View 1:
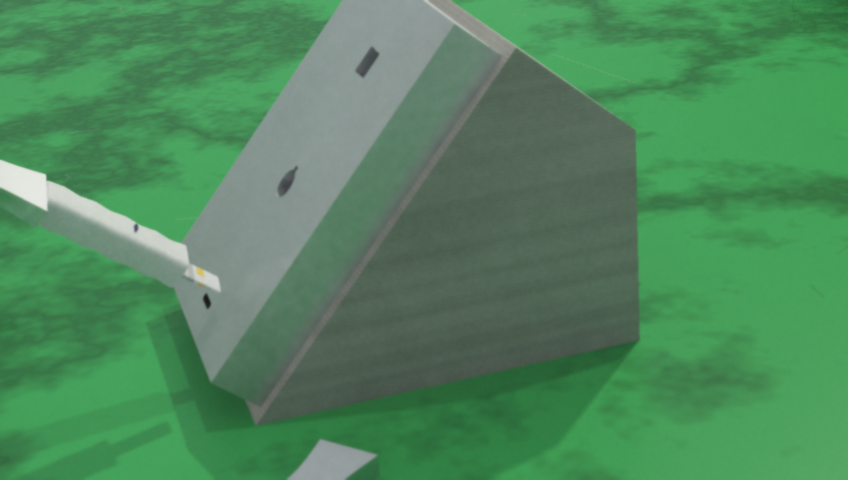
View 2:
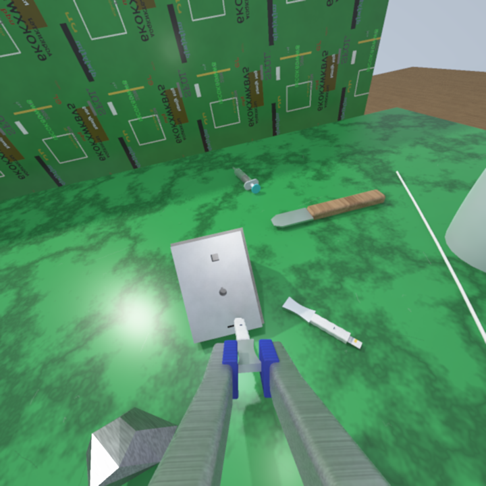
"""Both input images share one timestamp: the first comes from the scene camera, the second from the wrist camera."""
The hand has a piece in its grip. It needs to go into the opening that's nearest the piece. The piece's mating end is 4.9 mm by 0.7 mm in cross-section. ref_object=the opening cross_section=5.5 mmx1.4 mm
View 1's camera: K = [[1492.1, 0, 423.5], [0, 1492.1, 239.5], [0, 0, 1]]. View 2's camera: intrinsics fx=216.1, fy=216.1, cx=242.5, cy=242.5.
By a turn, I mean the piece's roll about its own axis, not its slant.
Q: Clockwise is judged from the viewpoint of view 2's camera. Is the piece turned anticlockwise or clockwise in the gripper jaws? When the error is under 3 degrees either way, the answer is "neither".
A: neither
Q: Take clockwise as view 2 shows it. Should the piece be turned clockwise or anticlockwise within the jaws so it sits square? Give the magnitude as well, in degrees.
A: 0 degrees
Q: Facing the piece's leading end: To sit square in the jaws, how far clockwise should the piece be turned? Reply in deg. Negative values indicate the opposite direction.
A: 0
